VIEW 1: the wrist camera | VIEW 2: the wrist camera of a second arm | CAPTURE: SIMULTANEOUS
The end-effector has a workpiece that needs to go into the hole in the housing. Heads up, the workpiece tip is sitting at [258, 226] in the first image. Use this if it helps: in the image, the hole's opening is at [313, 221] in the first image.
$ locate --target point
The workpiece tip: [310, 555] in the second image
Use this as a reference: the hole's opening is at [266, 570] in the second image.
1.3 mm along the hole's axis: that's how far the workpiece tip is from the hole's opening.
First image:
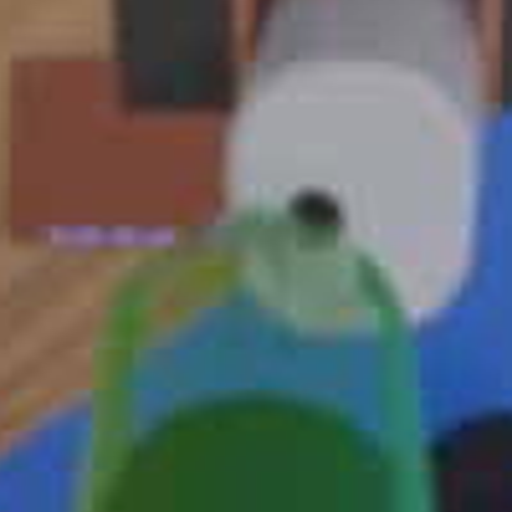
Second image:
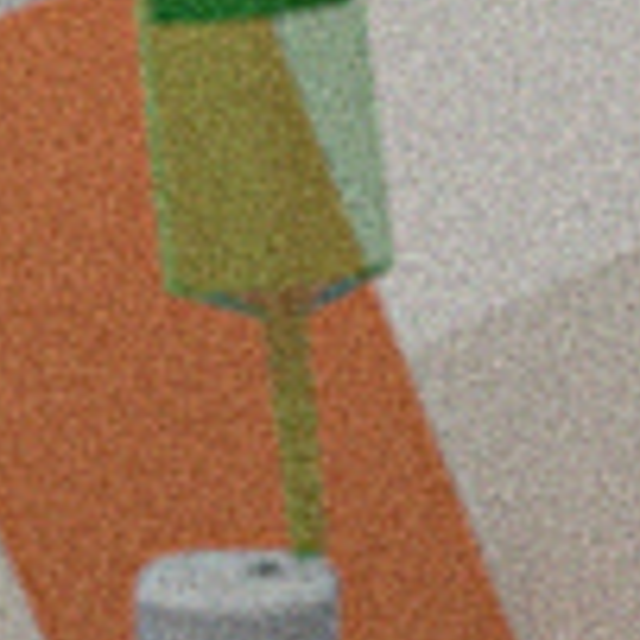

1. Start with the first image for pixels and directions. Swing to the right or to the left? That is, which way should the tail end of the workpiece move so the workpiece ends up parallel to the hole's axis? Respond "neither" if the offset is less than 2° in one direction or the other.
Left
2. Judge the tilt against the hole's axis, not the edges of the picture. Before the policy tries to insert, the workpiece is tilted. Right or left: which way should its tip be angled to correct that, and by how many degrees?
Right, 5.5 degrees
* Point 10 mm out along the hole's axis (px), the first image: [300, 276]
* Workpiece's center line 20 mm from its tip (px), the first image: [256, 349]
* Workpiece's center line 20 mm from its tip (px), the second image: [283, 314]
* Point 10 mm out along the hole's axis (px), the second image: [265, 452]
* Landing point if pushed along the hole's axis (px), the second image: [310, 570]
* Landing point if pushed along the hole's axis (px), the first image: [260, 219]
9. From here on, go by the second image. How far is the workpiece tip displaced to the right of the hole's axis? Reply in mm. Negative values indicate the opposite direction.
4
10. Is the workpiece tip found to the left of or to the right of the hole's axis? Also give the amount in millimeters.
4 mm right
